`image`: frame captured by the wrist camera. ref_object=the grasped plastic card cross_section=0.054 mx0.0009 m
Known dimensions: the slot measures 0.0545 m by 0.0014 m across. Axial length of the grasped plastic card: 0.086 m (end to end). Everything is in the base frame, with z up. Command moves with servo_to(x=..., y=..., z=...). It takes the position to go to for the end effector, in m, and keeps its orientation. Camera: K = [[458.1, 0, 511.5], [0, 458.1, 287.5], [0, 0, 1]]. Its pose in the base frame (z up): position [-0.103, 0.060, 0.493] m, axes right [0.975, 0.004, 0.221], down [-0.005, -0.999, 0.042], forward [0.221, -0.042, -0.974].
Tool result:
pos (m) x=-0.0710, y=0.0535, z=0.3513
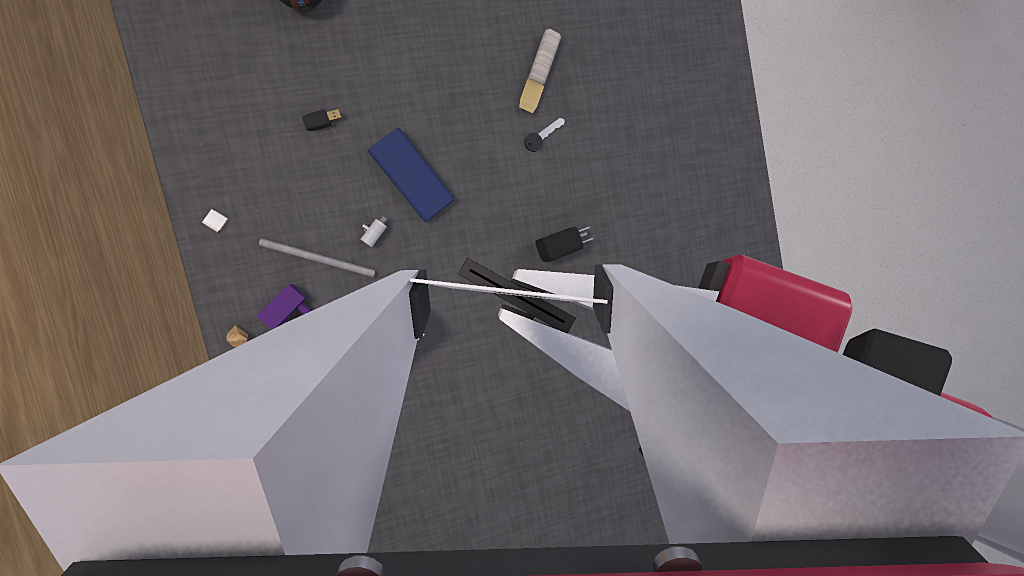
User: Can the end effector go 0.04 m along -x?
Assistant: servo_to(x=-0.1110, y=0.0535, z=0.3513)
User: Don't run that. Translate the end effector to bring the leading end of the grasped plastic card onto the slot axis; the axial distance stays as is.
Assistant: servo_to(x=-0.0676, y=0.0526, z=0.3521)
